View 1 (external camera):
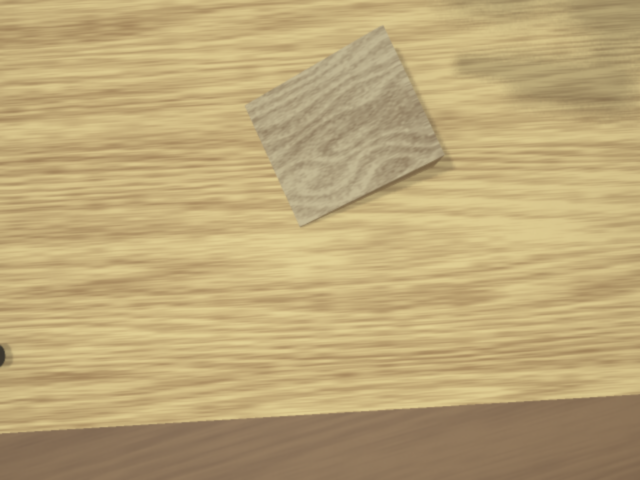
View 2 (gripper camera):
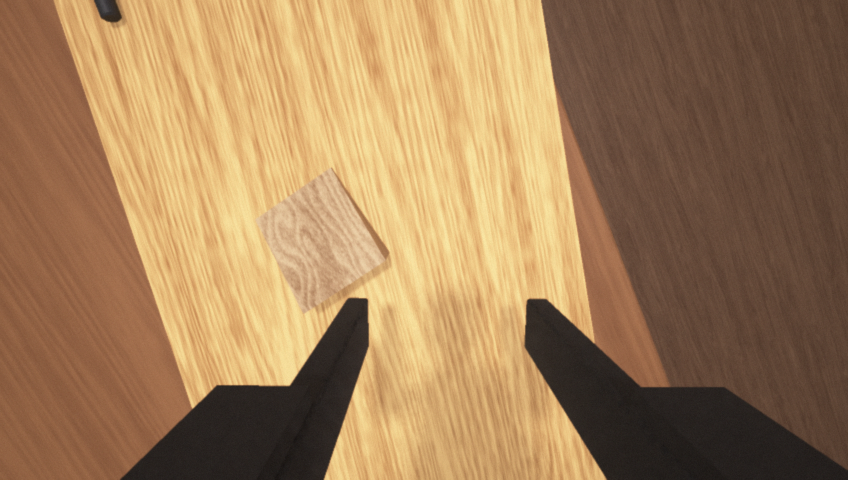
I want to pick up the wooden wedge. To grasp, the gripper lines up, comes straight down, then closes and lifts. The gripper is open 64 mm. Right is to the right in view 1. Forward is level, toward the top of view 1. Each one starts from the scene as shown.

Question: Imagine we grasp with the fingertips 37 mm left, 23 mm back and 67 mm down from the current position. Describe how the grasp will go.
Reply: A finger hits the wooden wedge on the way in.

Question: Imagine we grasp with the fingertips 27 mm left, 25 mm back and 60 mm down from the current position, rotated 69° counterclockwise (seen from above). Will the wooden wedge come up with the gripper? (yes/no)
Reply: no

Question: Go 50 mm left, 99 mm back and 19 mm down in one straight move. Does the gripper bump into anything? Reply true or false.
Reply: false
